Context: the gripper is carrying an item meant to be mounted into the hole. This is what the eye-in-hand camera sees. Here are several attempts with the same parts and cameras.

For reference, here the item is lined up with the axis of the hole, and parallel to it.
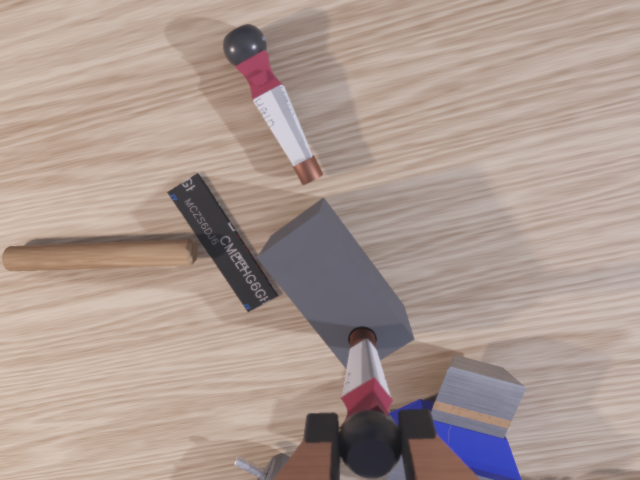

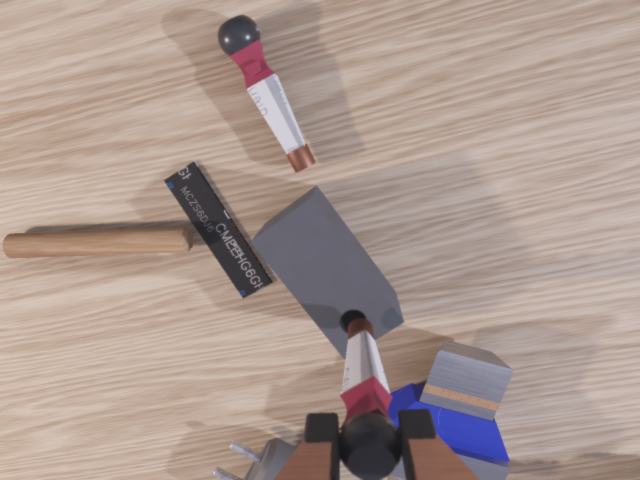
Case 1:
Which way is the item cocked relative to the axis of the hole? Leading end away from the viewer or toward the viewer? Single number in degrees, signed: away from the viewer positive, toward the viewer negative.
-5
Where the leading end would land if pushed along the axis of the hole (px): [360, 321]
